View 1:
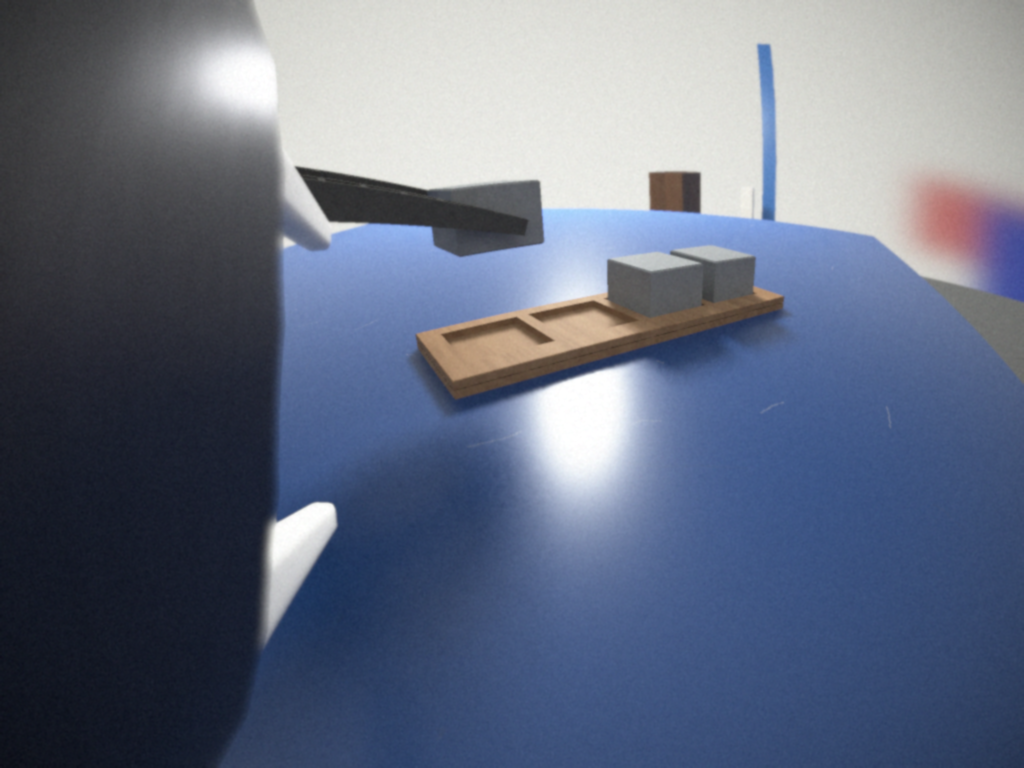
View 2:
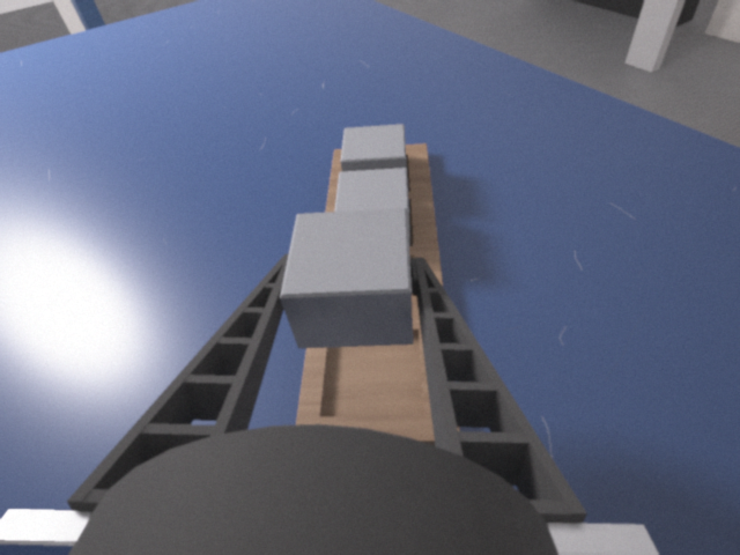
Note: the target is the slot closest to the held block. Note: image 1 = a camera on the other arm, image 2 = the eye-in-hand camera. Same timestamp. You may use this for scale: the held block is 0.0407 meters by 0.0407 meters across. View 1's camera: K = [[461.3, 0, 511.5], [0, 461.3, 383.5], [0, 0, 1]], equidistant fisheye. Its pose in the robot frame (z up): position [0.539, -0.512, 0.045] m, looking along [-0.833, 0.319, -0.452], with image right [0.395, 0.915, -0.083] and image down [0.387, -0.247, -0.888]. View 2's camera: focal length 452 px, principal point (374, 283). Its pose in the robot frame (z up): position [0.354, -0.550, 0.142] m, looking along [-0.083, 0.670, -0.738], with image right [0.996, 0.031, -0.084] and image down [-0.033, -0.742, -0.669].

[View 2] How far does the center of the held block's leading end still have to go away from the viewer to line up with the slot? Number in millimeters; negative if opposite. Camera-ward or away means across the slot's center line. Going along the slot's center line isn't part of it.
-1

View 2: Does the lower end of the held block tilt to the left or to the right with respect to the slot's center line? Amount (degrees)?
0°
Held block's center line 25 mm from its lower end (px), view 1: (481, 193)
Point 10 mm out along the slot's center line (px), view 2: (370, 357)
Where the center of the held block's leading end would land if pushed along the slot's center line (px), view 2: (369, 368)

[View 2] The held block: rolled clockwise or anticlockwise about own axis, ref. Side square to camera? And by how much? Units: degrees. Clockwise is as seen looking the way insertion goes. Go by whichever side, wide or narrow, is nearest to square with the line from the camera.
Clockwise, 10°
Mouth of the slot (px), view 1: (494, 337)
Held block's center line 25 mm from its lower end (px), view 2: (349, 257)
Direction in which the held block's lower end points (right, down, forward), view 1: [0.08, 0.89, 0.45]
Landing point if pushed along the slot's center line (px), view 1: (495, 335)
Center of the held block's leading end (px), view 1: (486, 244)
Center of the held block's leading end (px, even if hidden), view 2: (357, 303)
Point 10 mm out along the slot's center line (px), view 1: (493, 318)
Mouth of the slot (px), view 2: (372, 369)
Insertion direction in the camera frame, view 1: [0.08, 0.89, 0.45]

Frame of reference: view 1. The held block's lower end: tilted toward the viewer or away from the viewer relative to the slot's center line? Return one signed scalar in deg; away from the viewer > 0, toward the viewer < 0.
0

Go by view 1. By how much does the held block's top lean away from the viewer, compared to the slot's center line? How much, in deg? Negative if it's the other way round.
0
